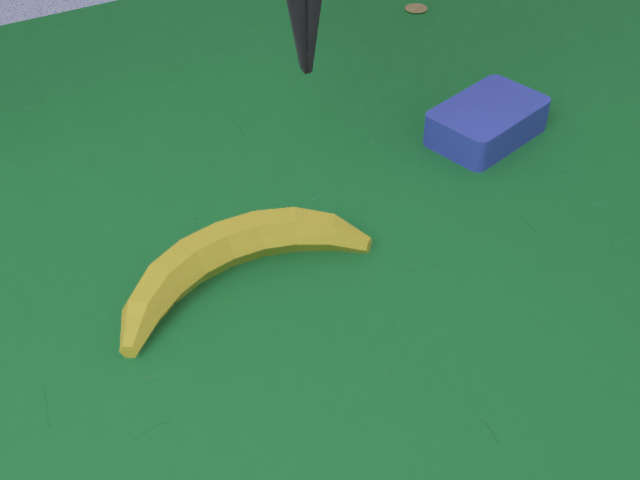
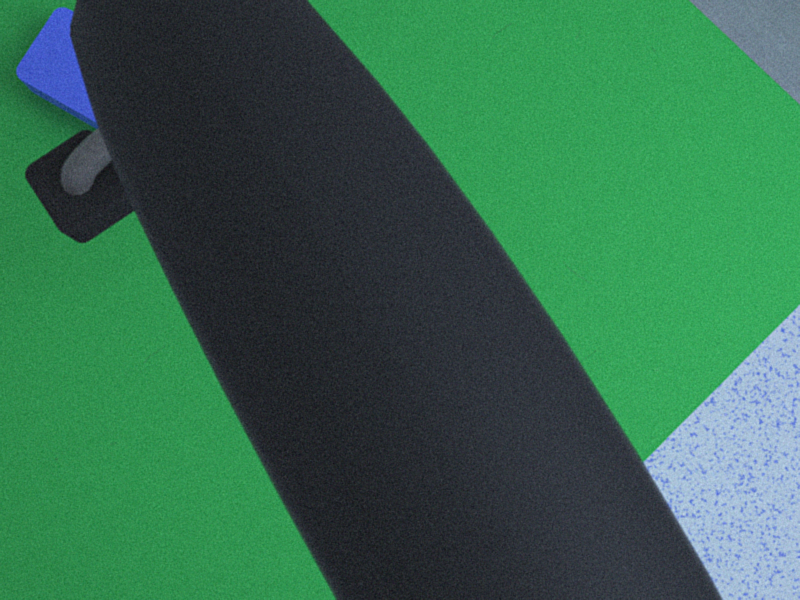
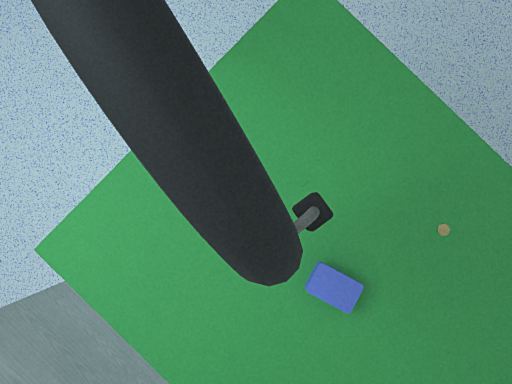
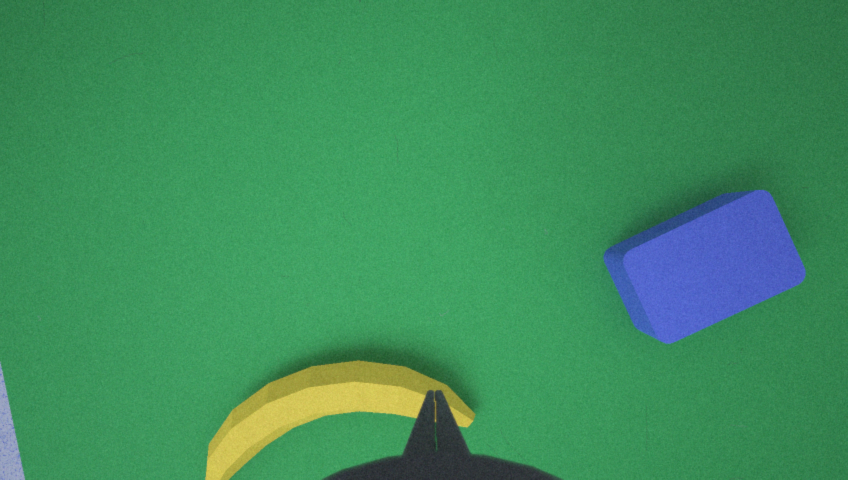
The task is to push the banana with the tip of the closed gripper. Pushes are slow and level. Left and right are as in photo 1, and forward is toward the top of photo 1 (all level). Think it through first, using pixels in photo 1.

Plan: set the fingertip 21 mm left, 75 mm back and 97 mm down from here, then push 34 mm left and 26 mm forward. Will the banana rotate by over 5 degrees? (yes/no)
Center of mass: (230, 255)
Path: (275, 266) to (225, 239)
Looking along the push, its line passes 10 mm right of the center of mass.
Pushing on the right turns it counterclockwise.
Answer: yes
